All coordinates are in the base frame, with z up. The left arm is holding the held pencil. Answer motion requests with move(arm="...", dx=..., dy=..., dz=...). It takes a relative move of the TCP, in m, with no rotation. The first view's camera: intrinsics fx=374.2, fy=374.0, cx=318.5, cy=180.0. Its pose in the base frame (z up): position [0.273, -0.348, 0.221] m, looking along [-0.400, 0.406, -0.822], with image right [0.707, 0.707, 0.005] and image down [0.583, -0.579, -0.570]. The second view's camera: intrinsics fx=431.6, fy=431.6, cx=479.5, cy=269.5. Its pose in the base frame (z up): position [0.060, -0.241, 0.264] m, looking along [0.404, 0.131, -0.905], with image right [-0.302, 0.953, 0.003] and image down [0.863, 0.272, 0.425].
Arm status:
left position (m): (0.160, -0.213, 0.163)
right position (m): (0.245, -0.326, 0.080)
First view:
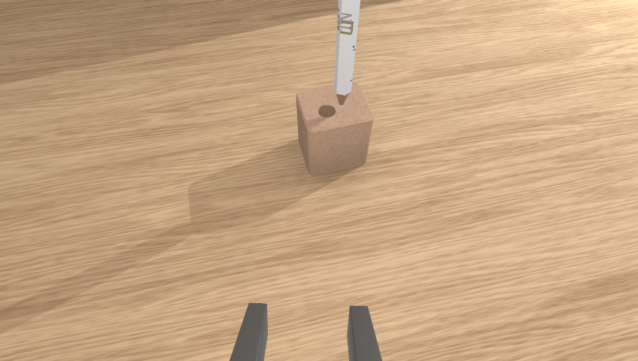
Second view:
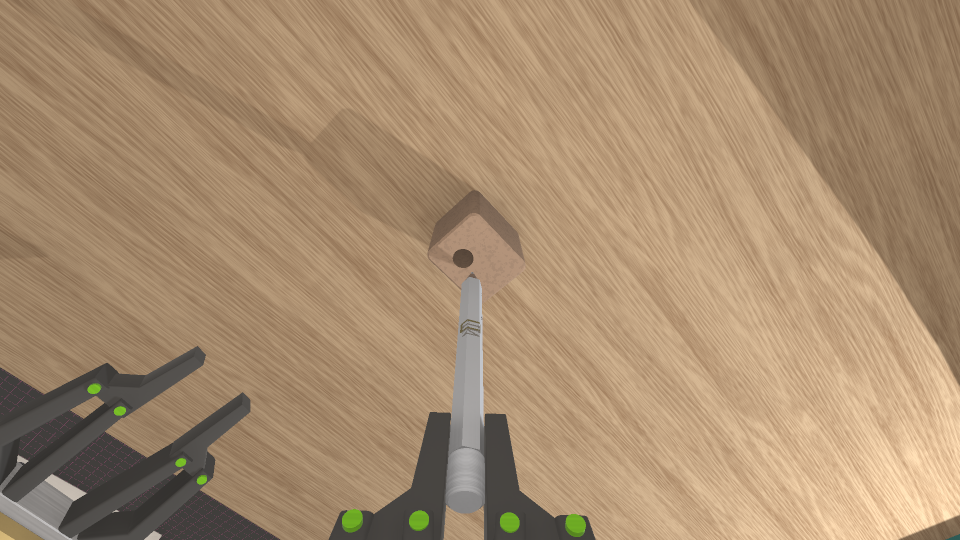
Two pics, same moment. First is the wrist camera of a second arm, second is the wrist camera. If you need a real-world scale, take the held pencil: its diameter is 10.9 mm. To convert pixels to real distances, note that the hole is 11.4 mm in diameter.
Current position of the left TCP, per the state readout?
(0.160, -0.213, 0.163)
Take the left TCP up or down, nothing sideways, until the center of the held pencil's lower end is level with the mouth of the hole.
move(arm="left", dx=0.000, dy=0.000, dz=-0.002)
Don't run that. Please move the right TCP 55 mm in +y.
move(arm="right", dx=0.000, dy=0.055, dz=0.000)
